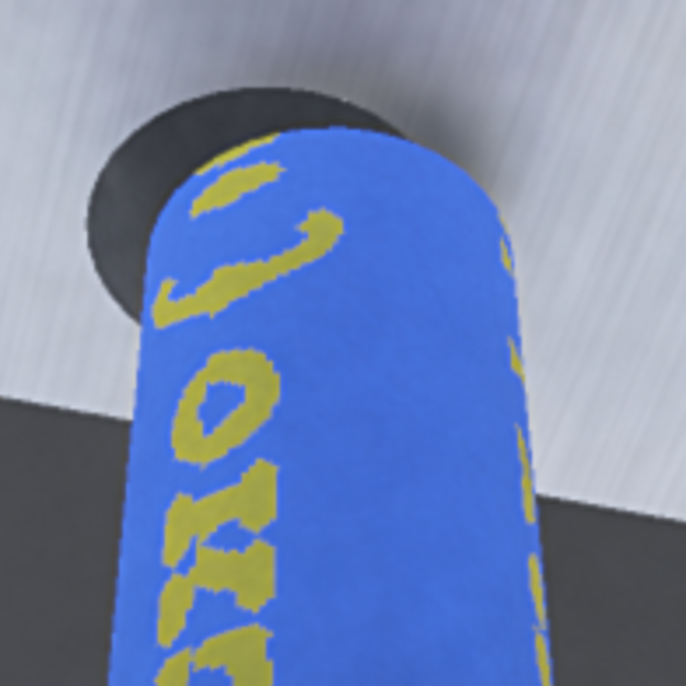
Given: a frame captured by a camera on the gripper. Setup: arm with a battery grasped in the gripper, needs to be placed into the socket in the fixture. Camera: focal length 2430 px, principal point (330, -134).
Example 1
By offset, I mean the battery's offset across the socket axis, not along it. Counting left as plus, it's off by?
-4 mm
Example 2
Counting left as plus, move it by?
4 mm
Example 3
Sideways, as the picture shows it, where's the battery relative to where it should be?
Too far right
